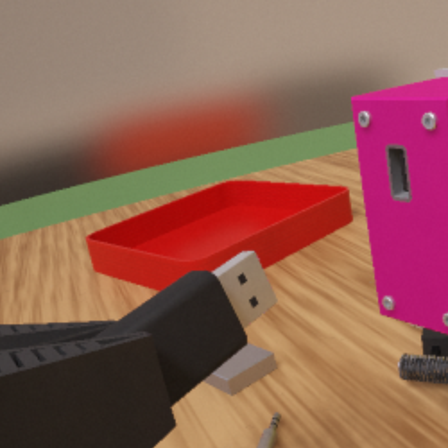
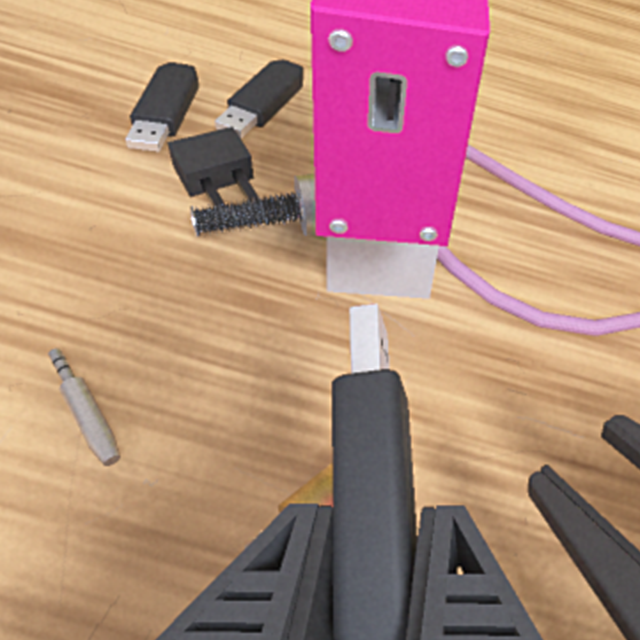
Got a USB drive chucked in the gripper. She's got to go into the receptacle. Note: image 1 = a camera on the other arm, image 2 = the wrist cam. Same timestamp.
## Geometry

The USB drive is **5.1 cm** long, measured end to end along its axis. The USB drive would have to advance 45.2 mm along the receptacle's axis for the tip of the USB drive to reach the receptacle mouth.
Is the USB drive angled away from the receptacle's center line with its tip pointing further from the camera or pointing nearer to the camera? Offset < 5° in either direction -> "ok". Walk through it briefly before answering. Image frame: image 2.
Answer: If it were straight, the USB drive would be seen about 56° from end-on
It's seen about 64° from end-on
Its tail end leans 64 - 56 = 8° further from the camera, so its tip points nearer to the camera
So: nearer
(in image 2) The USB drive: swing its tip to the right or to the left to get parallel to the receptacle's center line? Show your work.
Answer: Tip at (369, 320)
30 mm back along its center line: (376, 509)
If it were straight, that would be at (351, 502)
The difference has a component of 26.6 px to the right
At about 7.24 px/mm, that's 26.6 / 7.24 = 3.7 mm
Its tail end leans asin(3.7 / 30) = 7° that way, so its tip points to the left
So: right
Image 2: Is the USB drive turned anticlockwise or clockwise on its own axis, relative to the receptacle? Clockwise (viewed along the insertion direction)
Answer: anticlockwise
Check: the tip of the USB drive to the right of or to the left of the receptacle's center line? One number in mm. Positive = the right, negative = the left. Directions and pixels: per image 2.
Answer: 0.8
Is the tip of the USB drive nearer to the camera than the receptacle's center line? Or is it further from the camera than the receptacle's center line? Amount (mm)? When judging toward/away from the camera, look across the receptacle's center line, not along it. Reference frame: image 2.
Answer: 10.0 mm further
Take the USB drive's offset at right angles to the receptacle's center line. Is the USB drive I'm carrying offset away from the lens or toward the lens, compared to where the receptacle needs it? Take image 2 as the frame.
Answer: It's offset away from the lens.
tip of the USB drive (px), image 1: (260, 276)
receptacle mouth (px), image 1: (398, 173)
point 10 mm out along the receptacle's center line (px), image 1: (370, 183)
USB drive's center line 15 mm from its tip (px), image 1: (208, 315)
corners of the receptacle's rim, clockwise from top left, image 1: (388, 147), (403, 148), (409, 198), (393, 196)
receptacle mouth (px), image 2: (386, 103)
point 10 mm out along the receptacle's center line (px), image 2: (383, 136)
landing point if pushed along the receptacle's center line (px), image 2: (386, 142)
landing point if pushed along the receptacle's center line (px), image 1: (404, 212)
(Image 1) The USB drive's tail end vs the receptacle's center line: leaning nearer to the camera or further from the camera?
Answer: nearer
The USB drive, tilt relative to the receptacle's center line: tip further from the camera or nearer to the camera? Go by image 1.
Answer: further
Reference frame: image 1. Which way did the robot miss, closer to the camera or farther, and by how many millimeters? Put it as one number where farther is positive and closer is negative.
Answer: +3.2 mm
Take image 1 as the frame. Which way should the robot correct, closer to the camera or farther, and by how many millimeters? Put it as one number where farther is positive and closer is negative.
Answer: -3.2 mm
